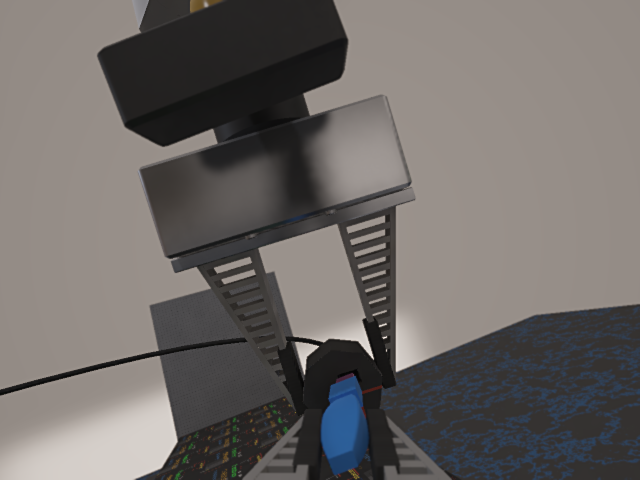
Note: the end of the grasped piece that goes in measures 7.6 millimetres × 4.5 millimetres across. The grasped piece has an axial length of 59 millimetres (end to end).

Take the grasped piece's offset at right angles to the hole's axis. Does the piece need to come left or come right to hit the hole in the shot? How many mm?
Right, 1.5 mm
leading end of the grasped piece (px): [346, 380]
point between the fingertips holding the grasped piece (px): [344, 423]
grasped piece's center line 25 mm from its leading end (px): [345, 405]
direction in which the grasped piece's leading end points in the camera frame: [0.09, 0.05, 0.99]

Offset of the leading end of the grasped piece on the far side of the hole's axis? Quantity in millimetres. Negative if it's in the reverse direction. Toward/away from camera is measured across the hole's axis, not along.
-0.4
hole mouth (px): [349, 378]
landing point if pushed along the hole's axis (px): [346, 378]
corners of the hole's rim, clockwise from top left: [338, 375], [357, 369], [361, 381], [342, 387]

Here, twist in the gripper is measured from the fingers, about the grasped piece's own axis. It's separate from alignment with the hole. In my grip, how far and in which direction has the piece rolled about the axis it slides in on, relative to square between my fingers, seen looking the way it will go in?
21° counterclockwise

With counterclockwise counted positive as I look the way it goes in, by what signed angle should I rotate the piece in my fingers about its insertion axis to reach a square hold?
-21°
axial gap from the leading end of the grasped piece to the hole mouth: 2.1 mm

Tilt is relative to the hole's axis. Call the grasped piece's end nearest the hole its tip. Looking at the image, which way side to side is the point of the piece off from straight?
Right

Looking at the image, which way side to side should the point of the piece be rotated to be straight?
Left
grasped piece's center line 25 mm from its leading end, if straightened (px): [353, 411]

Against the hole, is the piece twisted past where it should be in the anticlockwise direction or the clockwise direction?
anticlockwise

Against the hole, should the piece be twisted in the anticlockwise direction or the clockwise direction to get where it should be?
clockwise

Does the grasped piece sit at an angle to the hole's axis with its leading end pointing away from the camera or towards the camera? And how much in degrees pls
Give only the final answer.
6 deg away

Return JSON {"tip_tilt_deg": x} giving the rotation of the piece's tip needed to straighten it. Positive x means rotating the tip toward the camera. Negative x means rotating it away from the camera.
{"tip_tilt_deg": 6}
